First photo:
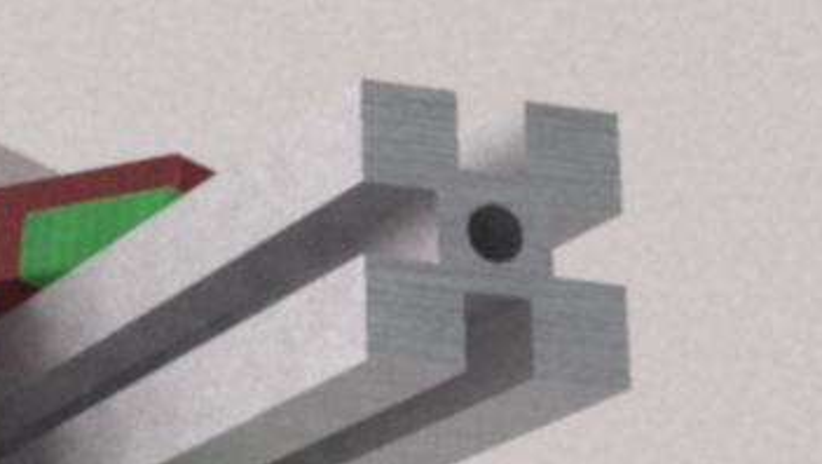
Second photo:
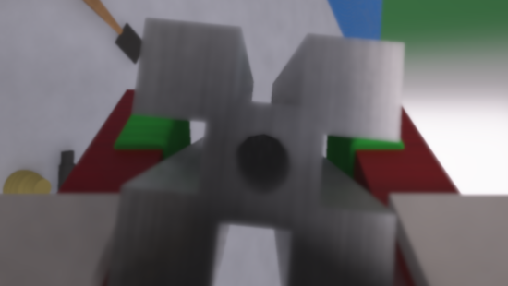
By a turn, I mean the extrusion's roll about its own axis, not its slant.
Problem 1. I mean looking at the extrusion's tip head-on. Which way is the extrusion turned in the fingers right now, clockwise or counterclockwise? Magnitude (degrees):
counterclockwise, 6 degrees

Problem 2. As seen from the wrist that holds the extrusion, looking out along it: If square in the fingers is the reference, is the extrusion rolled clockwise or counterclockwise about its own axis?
clockwise

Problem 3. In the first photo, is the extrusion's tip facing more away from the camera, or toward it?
toward

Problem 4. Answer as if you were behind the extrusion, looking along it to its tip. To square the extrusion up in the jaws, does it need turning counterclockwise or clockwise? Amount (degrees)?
counterclockwise, 6 degrees
